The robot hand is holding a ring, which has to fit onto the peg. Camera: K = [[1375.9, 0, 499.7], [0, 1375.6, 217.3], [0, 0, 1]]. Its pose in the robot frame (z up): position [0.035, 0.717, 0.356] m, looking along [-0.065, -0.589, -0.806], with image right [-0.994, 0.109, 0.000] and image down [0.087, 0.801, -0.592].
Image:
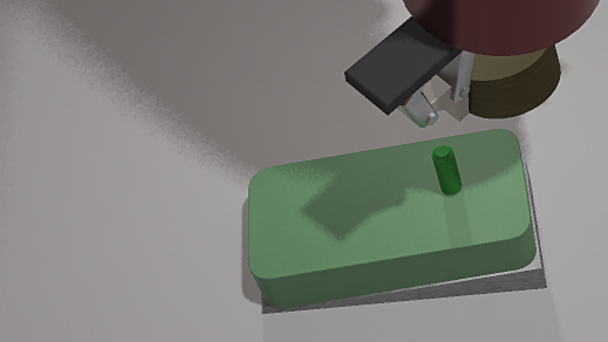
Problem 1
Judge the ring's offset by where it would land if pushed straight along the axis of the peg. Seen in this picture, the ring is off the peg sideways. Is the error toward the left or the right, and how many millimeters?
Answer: Toward the right, 28.5 mm
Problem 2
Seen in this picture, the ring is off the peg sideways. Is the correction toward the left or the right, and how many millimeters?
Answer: Toward the left, 28.5 mm
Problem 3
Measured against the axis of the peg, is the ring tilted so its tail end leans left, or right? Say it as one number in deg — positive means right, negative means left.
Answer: -4
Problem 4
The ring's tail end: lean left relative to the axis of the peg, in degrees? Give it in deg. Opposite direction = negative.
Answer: 4
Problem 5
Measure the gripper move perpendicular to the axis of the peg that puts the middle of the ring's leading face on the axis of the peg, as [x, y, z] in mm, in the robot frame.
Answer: [27.0, 18.6, -3.6]
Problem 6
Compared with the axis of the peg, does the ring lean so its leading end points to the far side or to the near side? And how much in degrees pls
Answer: near side, 6°
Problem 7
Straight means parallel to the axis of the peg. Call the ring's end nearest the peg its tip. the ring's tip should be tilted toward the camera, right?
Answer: no
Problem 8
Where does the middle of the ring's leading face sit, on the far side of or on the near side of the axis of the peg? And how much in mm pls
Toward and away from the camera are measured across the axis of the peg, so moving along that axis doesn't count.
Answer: far side, 16.6 mm
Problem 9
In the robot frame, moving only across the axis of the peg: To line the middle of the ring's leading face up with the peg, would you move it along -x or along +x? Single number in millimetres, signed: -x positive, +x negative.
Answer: -27.0
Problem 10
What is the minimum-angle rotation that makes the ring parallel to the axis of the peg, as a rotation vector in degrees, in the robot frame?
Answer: [-5, -4, 1]
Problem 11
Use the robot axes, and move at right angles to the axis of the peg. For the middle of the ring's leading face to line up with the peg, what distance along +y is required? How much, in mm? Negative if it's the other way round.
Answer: 18.6
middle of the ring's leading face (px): (507, 79)
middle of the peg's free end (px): (442, 151)
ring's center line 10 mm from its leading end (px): (501, 59)
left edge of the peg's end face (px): (435, 152)
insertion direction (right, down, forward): [0.13, 0.58, 0.81]
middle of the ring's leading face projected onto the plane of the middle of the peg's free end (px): (510, 99)
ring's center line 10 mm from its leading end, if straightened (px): (503, 61)
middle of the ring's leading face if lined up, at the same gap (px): (436, 131)
